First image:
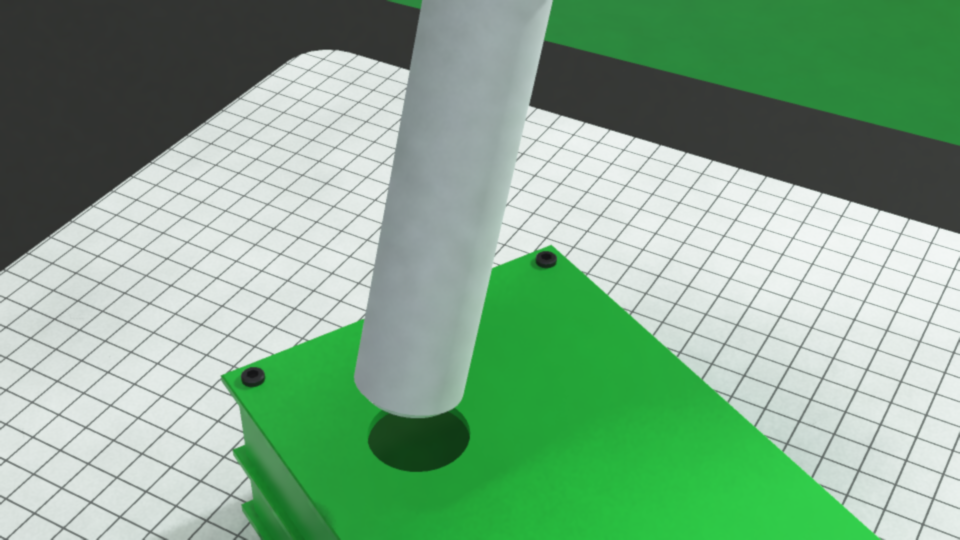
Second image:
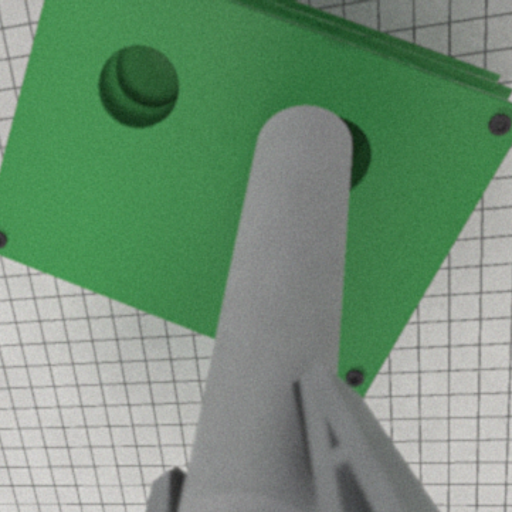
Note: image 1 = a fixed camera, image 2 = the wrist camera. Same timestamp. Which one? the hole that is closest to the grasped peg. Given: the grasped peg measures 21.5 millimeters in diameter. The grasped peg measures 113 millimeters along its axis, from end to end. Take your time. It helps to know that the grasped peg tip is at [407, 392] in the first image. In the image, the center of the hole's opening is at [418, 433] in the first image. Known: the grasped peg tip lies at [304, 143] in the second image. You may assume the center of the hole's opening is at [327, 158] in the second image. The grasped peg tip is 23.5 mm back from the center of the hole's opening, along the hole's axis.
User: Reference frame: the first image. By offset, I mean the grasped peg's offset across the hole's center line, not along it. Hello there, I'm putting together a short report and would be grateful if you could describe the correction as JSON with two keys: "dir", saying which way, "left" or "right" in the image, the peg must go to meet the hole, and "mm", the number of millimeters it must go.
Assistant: {"dir": "right", "mm": 2.0}

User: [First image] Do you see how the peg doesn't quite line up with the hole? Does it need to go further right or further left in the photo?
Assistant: It needs to go further right.

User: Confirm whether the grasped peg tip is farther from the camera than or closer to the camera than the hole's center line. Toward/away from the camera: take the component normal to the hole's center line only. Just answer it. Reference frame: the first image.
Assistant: Closer

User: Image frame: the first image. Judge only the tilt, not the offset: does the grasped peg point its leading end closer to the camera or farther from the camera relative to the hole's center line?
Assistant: Closer
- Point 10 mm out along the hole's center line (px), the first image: [417, 399]
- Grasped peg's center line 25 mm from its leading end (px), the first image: [429, 280]
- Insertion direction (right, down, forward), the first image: [0.00, 0.78, 0.62]
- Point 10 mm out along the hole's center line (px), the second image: [327, 169]
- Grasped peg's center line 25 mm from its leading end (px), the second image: [295, 203]
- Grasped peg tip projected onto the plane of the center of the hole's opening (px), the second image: [305, 119]
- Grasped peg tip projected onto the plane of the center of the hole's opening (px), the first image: [410, 475]

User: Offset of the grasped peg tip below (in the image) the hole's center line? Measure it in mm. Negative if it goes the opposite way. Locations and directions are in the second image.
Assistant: -9.8

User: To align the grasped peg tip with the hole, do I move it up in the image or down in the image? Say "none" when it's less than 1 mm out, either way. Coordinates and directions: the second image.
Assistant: Down
